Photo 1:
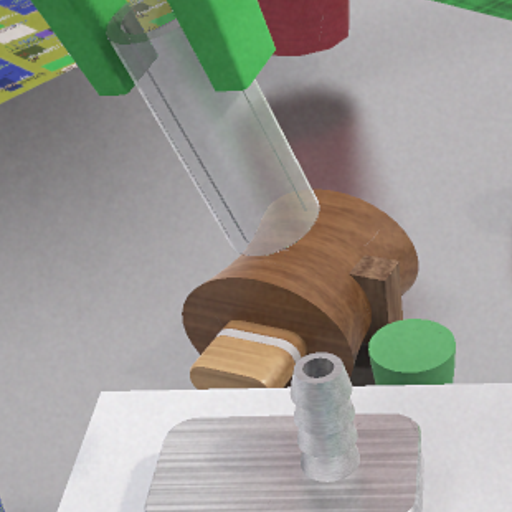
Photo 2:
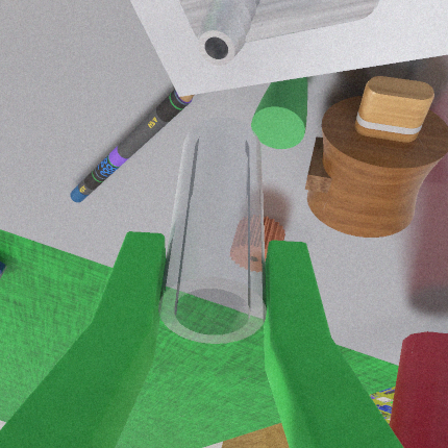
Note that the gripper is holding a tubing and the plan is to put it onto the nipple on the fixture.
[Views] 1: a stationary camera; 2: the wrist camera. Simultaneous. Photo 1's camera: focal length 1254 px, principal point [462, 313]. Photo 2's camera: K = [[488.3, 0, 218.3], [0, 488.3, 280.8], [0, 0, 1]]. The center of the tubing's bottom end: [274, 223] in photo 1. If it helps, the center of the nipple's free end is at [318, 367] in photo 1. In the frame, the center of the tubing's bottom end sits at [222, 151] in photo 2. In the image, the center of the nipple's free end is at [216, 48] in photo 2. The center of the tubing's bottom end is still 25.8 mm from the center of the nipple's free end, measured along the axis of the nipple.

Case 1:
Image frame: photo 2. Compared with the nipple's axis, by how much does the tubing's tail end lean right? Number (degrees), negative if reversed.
8
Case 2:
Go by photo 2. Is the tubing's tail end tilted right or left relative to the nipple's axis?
right
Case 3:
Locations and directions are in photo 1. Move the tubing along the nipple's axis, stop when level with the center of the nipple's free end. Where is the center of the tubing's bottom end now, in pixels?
[291, 342]
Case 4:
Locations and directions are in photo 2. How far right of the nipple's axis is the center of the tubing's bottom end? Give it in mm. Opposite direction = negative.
9
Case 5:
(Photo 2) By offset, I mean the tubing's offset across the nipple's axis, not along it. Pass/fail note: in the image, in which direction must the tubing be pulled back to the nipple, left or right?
Left
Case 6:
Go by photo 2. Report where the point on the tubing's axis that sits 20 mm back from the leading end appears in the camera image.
[218, 214]
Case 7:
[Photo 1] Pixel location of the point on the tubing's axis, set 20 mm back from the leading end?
[224, 132]
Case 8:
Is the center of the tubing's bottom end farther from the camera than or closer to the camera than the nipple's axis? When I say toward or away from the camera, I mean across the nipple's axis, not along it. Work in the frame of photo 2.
farther
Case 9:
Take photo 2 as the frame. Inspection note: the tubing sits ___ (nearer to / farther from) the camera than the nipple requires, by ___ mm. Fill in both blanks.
Farther from, 3 mm
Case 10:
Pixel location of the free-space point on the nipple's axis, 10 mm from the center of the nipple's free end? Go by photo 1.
[312, 323]
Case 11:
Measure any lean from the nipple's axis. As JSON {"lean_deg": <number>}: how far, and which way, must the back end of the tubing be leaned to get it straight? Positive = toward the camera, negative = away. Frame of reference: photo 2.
{"lean_deg": -16}
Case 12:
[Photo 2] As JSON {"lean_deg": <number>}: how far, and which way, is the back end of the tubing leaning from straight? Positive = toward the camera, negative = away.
{"lean_deg": 16}
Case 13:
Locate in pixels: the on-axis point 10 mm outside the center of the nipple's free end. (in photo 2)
[204, 76]
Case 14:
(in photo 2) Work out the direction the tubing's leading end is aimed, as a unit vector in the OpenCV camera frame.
[0.04, -0.75, 0.66]
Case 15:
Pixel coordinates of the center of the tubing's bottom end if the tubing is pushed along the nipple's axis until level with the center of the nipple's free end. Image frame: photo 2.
[249, 72]
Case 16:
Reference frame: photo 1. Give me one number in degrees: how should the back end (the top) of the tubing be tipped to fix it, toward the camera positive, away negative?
-4°
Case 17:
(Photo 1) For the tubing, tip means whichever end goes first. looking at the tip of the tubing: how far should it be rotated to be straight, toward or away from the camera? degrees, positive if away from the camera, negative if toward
-4°
